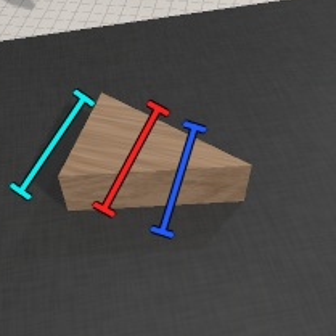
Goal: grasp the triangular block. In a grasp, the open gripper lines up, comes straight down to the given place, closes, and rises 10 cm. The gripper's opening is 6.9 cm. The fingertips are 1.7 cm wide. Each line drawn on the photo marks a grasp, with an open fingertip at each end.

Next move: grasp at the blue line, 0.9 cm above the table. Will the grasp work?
Yes
